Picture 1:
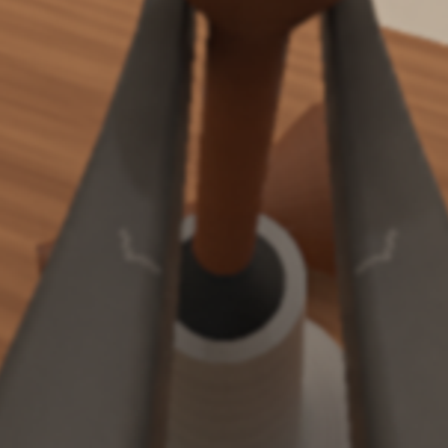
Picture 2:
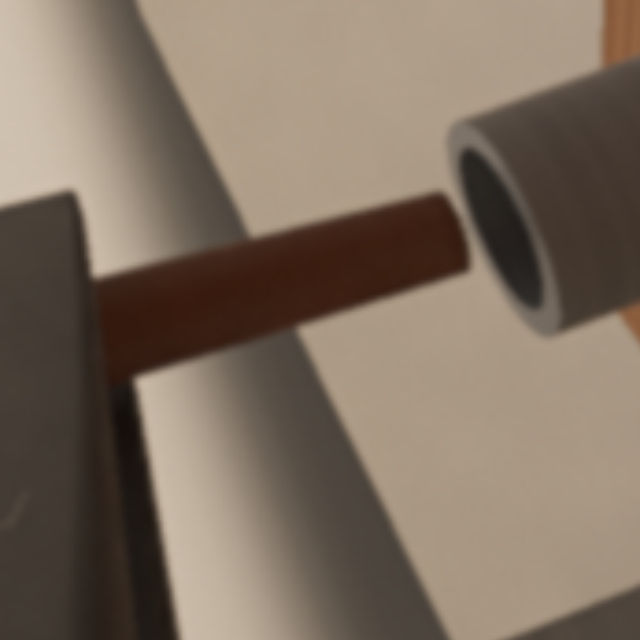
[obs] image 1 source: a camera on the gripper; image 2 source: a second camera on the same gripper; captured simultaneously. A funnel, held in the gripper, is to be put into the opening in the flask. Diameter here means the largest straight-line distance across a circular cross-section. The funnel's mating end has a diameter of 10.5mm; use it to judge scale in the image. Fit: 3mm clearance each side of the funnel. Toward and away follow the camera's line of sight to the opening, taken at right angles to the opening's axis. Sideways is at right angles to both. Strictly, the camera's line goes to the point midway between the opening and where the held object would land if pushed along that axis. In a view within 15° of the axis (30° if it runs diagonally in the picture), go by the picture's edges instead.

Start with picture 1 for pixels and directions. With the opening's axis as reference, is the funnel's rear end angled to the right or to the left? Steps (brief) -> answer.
Leading end at (223, 245)
30 mm back along its center line: (241, 92)
If it were straight, that would be at (220, 92)
The difference has a component of 20.9 px to the right
At about 7.98 px/mm, that's 20.9 / 7.98 = 2.6 mm
Its rear end leans asin(2.6 / 30) = 5° that way, so its leading end points to the left
So: right
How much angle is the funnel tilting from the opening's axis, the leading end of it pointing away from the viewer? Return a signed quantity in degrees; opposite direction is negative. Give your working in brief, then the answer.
If it were straight, the funnel would be seen about 34° from end-on
It's seen about 34° from end-on
Its rear end leans 34 - 34 = 0°
So: 0
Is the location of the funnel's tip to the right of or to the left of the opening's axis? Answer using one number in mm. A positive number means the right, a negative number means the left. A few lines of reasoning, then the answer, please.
Leading end at (223, 245), opening at (225, 280)
Gap along the axis ≈ 4.1 mm
Pushed straight in, it lands at (224, 263)
Its miss has a component of 1.1 px to the left
Scale that way ≈ 7.3 px/mm
Offset = 1.1 / 7.3 = 0.2 mm
So: -0.2
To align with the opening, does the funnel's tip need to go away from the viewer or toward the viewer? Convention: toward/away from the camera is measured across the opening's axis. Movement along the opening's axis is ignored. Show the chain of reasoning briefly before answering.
Picture 1: leading end at (223, 245), opening at (225, 280)
Picture 2: leading end at (452, 231), opening at (499, 227)
Let g be the gap along the axis, d the offset away from picture 1's camera, and s the offset to the right in picture 1
s ≈ -0.2 mm
In picture 1 it looks 4.2 mm out along the axis: 0.54 g + 0.84 d = 4.2
In picture 2 it looks 4.5 mm out along the axis: 0.96 g + 0.24 d - 0.16 s = 4.5
Solving: g = 4.1 mm, d = 2.4 mm
So: toward
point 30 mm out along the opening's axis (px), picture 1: (222, 131)
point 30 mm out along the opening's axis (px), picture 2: (218, 332)
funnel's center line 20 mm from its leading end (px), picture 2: (264, 285)
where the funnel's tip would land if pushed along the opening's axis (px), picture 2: (489, 217)
